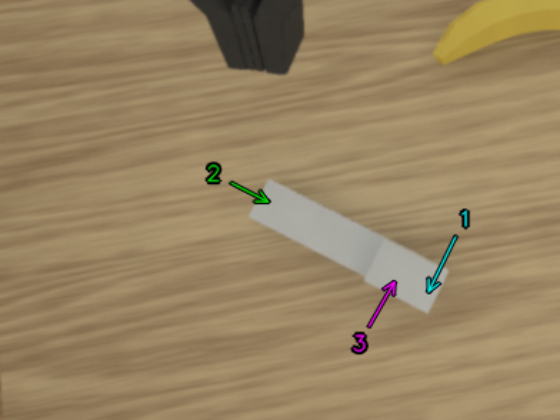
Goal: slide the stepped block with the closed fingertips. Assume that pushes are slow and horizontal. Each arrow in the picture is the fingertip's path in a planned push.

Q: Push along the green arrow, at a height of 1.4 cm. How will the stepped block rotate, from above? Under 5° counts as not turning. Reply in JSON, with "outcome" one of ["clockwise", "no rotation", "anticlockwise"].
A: {"outcome": "no rotation"}
